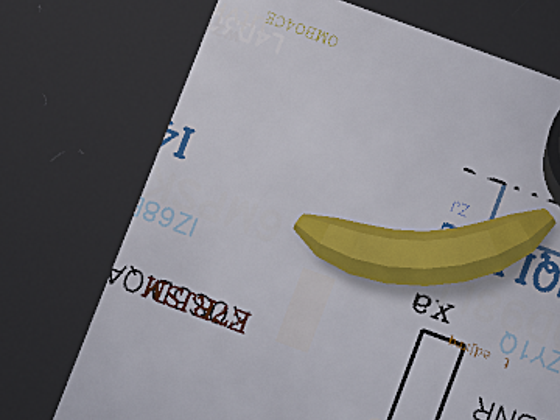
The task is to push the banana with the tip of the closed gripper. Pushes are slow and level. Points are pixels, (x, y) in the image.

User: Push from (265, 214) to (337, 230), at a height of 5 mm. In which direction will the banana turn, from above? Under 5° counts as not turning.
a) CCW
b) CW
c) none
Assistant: c
